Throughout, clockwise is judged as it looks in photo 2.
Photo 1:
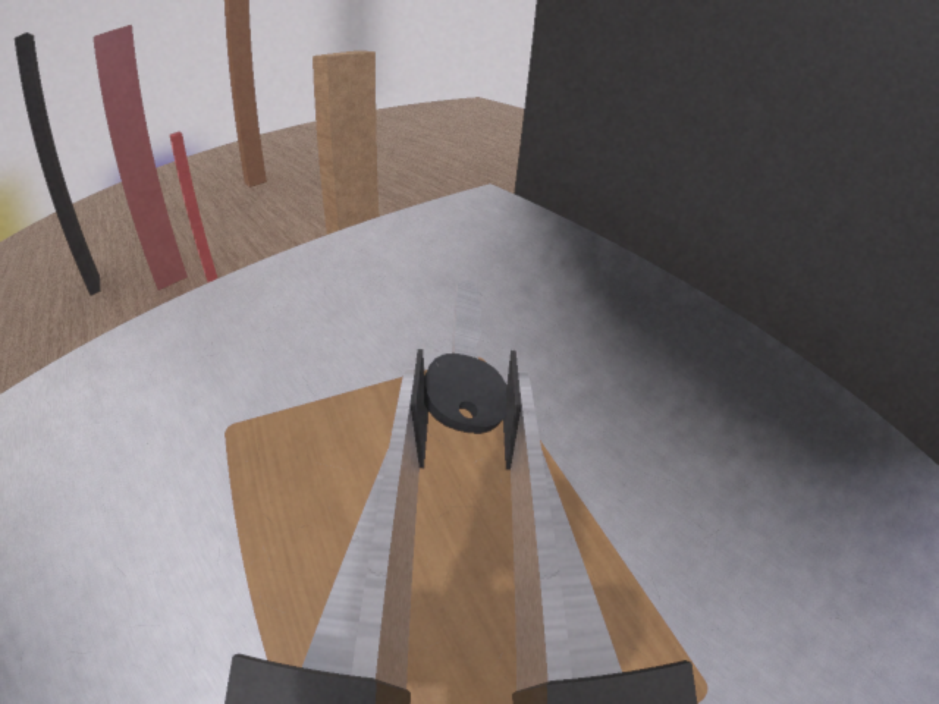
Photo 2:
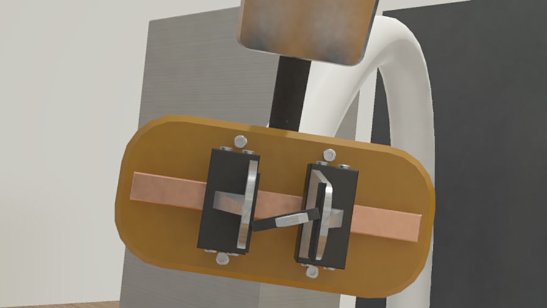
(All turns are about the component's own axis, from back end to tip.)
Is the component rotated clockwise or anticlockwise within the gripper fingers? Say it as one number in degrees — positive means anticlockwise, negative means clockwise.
+20
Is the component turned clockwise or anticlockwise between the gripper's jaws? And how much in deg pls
anticlockwise, 20°
